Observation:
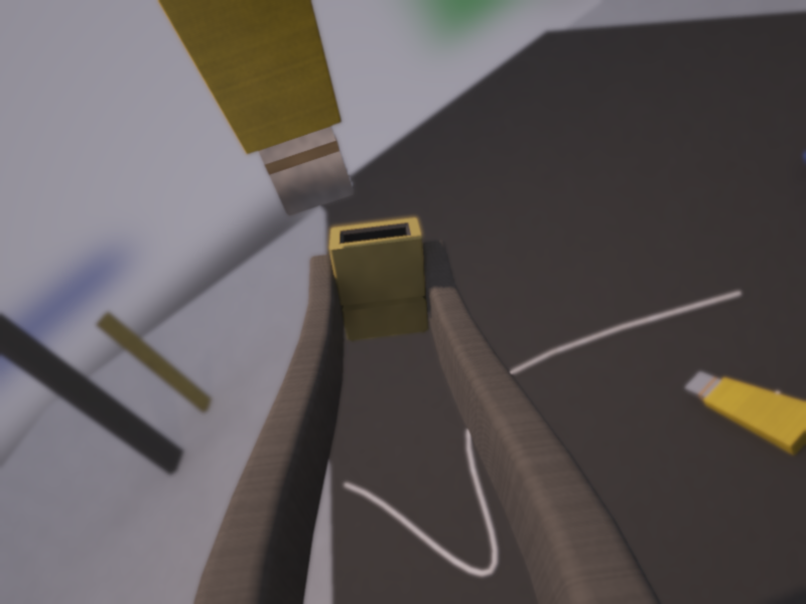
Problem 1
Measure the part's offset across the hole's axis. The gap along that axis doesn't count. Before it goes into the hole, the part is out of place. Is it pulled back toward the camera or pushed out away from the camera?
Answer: Pulled back
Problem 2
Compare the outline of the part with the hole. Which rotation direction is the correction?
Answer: Clockwise
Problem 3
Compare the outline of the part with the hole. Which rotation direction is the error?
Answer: Counterclockwise
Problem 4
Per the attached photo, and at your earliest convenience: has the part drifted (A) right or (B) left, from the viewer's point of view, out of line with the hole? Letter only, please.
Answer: B
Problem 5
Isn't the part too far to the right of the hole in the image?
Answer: No
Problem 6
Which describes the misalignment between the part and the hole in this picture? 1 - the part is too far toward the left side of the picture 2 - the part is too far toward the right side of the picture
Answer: 1
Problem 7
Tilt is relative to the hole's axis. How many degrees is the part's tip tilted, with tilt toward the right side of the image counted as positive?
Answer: 11°
